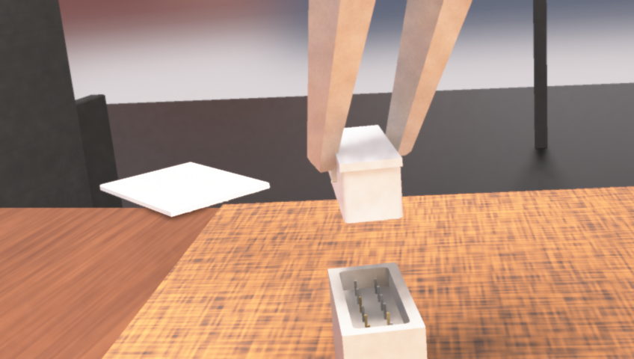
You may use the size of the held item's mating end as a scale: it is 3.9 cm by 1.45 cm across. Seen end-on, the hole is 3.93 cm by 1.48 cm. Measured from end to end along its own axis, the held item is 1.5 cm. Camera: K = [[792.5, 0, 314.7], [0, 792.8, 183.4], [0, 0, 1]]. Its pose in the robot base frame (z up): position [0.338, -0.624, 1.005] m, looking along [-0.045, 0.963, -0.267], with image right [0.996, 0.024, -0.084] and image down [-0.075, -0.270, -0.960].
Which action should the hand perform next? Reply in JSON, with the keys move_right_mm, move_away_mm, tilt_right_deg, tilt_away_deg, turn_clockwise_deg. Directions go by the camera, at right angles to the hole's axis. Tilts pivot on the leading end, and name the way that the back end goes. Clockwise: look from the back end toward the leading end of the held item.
{"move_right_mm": 0.1, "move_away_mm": 0.0, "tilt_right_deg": 0, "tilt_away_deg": 0, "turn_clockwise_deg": 0}

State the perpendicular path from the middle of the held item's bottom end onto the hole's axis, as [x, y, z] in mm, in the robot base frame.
[0.1, 0.0, 0.0]

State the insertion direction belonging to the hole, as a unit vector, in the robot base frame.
[0.00, 0.00, -1.00]

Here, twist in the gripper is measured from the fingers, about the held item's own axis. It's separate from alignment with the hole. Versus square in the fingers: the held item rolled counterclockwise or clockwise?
clockwise

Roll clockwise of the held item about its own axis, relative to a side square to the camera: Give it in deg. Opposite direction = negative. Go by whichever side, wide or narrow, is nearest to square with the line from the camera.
-6

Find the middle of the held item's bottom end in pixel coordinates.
(364, 199)

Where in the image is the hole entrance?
(371, 295)

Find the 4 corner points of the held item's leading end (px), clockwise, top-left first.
(331, 182), (380, 177), (404, 218), (344, 224)

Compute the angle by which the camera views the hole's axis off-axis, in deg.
66 degrees

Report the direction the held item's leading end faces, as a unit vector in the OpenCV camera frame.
[0.08, 0.96, 0.27]

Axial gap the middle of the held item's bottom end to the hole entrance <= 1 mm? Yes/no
no

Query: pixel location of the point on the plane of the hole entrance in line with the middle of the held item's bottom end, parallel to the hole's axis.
(371, 295)

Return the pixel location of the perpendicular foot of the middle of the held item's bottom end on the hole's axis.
(365, 199)
